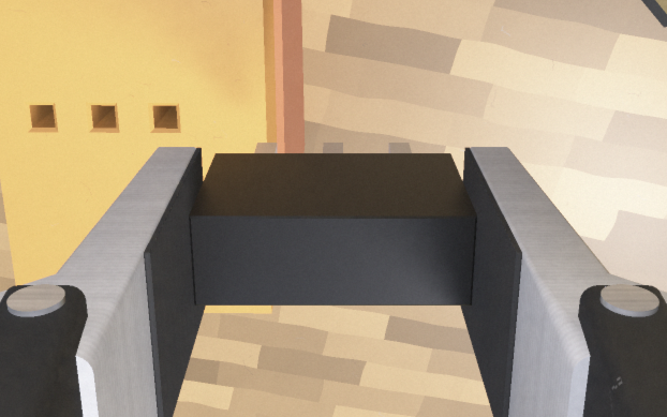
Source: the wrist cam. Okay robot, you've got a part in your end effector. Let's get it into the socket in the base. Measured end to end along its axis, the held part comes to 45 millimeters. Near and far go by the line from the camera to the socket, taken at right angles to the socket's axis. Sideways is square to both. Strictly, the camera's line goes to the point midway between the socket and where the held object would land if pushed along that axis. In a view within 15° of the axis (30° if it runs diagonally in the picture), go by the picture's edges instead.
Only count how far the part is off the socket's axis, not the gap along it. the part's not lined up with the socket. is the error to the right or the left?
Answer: to the right
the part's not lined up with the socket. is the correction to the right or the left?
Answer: to the left
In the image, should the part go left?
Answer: Yes
